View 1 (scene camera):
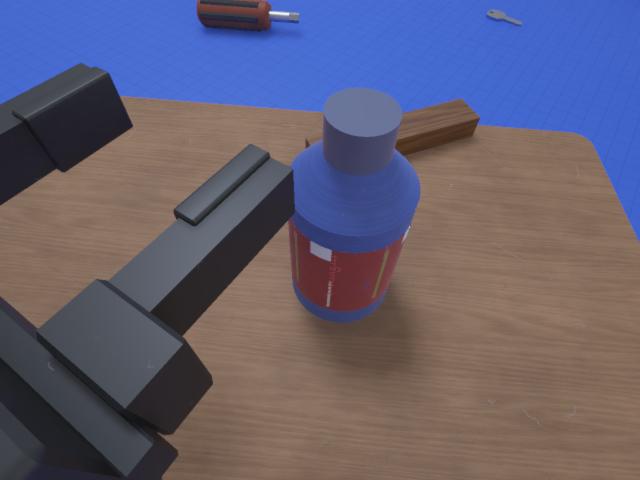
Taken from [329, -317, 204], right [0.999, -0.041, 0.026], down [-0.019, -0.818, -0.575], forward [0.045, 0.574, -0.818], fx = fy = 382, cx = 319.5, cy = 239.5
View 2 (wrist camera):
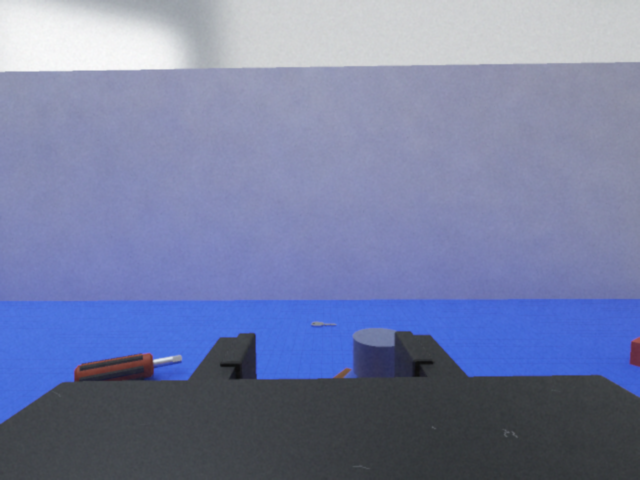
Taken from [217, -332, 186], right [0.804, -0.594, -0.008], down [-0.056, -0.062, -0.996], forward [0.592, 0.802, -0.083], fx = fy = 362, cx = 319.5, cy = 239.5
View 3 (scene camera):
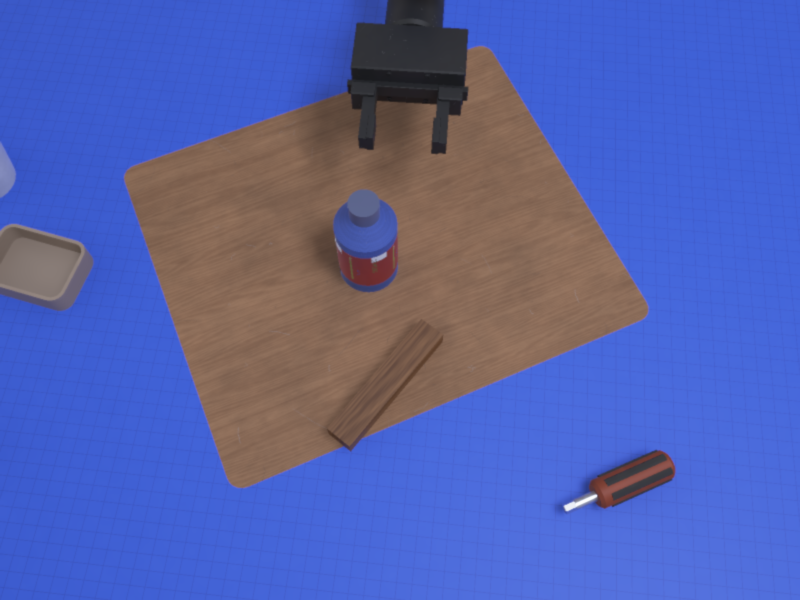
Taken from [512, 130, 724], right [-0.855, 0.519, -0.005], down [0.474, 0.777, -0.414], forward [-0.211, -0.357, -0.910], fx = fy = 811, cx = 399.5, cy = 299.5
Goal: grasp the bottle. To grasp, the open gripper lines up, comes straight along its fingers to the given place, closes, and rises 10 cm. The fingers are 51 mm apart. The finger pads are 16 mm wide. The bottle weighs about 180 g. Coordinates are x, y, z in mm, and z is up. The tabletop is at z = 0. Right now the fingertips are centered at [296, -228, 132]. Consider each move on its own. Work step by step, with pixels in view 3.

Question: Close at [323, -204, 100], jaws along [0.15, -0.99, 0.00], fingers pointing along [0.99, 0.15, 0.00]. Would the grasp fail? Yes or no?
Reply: Open fingertips: [372, 180] and [408, 218]
Their height above the table: 100 mm
Way in: clear.
Between the pads: nothing. They close 6 mm short of it.
Answer: Yes

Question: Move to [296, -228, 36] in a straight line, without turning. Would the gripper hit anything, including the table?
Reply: Path of the gripper's tip: [402, 146] to [402, 203]
Height above the table: 132 mm to 36 mm
Nothing is in the way.
Answer: No

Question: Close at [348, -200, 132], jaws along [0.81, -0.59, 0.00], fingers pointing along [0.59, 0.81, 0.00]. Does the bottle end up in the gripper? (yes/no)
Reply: Open fingertips: [337, 194] and [396, 198]
Their height above the table: 132 mm
Way in: clear.
Between the pads: nothing. They close 4 mm to the side of it.
Answer: no

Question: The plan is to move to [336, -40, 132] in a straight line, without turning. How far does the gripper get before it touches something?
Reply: Path of the gripper's tip: [402, 146] to [483, 338]
Height above the table: 132 mm to 132 mm
Nothing is in the way.
Answer: All the way

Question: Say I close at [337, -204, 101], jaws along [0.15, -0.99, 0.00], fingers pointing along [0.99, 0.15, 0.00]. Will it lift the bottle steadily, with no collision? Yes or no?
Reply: Open fingertips: [358, 187] and [394, 224]
Their height above the table: 101 mm
Way in: clear.
The fingers overlap it by 7 mm from their tips.
They meet a corner or a slope.
That's too steep for friction to hold.
Answer: No

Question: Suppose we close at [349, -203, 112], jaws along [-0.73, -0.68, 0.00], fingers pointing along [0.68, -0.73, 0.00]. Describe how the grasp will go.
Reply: Open fingertips: [357, 230] and [373, 182]
Their height above the table: 112 mm
Way in: clear.
The fingers overlap it by 13 mm from their tips.
Width at the pads: 27 mm
Once gripped, the pads press on it about 5° from head-on.
Weight: about 180 g
Center of mass: [366, 242]
The pads can hold that.
Answer: It's held firmly, and lifts cleanly.
